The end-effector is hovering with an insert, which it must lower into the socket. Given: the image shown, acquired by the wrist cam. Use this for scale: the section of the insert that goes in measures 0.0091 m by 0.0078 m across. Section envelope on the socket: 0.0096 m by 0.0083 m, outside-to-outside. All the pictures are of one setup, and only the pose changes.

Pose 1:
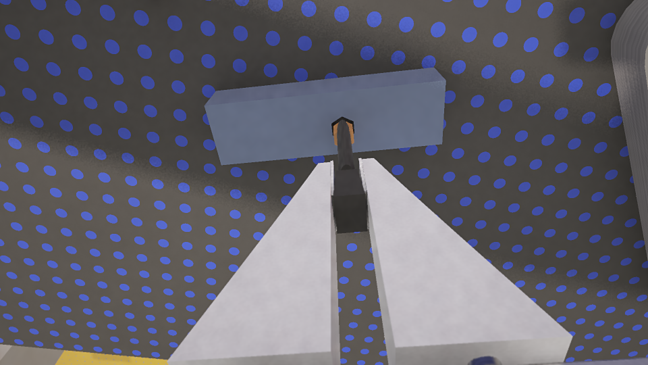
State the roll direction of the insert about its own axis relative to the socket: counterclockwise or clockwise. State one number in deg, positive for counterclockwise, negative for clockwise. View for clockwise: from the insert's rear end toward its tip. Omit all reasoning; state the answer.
0
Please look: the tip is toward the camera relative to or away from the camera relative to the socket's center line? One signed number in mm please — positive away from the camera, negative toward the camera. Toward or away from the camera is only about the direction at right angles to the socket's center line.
0.0
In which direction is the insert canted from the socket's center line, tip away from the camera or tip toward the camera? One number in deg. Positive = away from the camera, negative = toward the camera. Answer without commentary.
0

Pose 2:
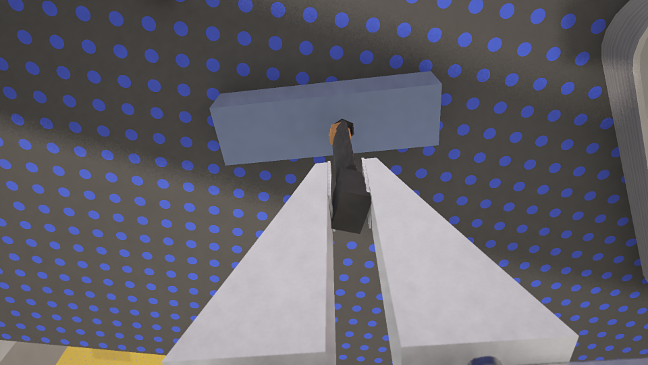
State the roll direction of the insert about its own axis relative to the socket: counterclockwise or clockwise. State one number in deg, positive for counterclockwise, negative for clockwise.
-20
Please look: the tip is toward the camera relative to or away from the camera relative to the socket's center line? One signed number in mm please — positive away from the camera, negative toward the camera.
-2.5
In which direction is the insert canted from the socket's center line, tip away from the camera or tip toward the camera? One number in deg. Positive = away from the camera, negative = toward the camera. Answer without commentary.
1

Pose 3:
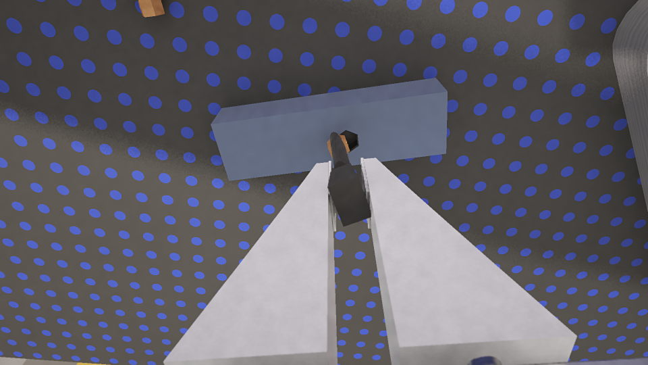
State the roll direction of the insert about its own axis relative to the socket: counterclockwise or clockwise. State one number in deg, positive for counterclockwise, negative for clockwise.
12
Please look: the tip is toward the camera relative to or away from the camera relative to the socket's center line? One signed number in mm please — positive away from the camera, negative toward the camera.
0.0
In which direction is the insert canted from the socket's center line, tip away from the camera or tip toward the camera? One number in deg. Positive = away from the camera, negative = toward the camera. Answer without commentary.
9

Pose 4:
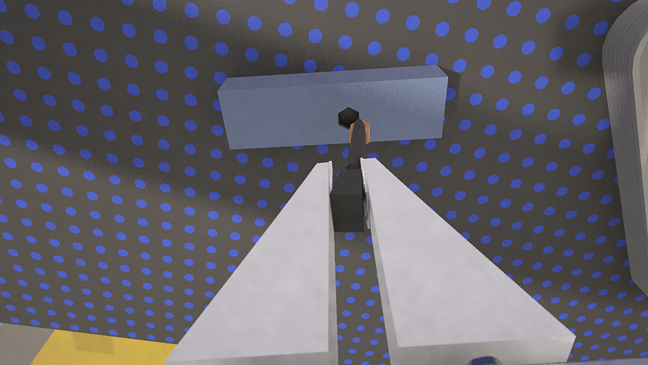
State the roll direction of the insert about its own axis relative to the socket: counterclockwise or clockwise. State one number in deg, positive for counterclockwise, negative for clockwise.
3

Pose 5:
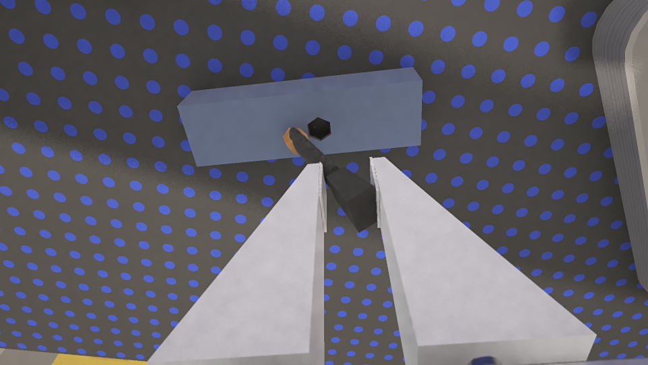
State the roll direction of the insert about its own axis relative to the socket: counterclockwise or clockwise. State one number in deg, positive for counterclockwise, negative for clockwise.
14
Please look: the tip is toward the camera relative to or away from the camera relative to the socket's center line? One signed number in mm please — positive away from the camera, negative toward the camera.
3.8
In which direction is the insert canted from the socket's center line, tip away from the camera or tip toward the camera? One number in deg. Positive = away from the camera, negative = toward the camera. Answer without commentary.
5

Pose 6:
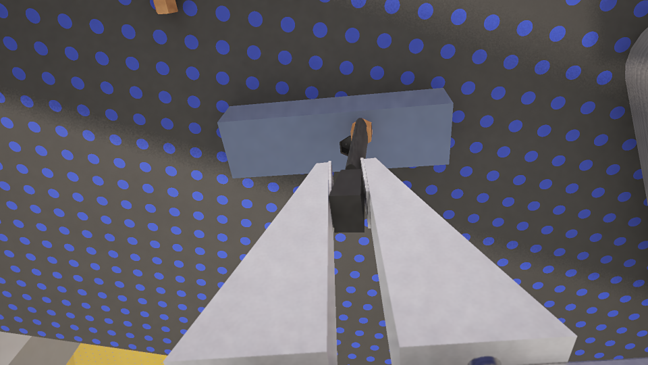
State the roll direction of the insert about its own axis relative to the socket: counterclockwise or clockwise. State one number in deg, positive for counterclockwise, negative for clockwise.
2
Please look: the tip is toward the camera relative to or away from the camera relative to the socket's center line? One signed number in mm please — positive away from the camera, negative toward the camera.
-9.0
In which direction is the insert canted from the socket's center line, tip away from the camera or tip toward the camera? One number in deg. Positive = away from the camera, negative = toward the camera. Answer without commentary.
-1
